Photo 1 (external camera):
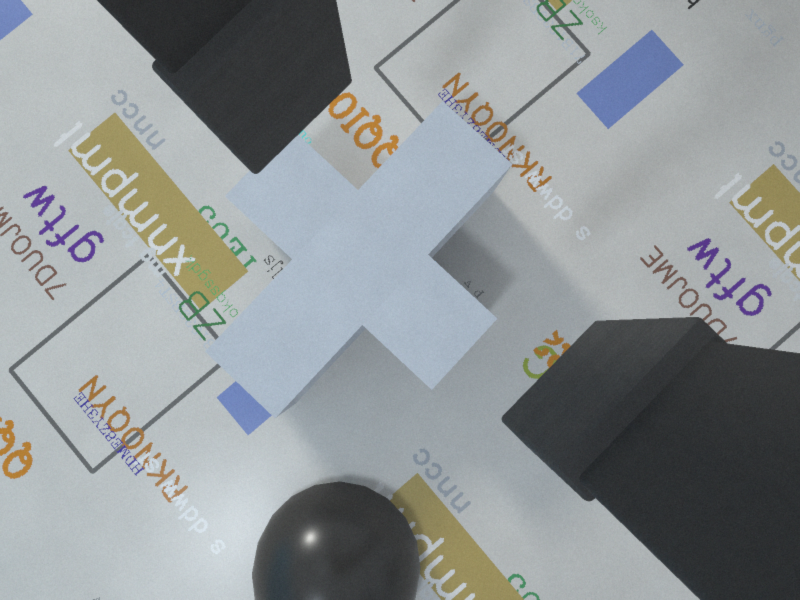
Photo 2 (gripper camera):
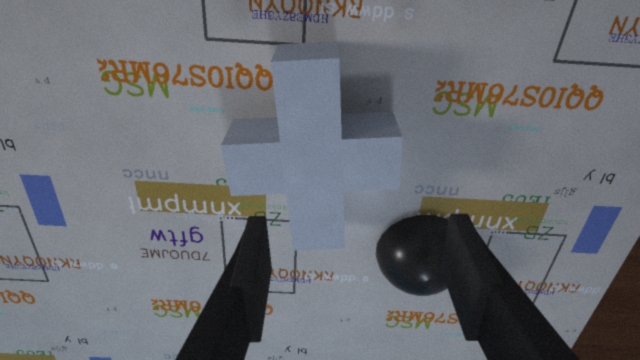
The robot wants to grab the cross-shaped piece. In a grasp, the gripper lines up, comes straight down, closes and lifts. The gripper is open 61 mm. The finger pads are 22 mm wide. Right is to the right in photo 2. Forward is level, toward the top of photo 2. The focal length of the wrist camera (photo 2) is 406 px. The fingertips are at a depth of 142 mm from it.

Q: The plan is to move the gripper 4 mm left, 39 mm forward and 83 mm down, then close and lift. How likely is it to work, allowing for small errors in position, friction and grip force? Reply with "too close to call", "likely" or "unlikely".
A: too close to call

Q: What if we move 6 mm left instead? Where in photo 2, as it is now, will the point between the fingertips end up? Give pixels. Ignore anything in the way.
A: (340, 242)

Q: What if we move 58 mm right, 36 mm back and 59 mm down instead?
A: (456, 221)

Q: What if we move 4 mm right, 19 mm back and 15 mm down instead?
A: (361, 254)

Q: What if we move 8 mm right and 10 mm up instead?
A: (384, 263)

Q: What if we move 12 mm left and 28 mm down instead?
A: (323, 198)

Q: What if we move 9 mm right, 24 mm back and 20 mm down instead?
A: (372, 255)

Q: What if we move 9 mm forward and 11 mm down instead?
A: (355, 205)
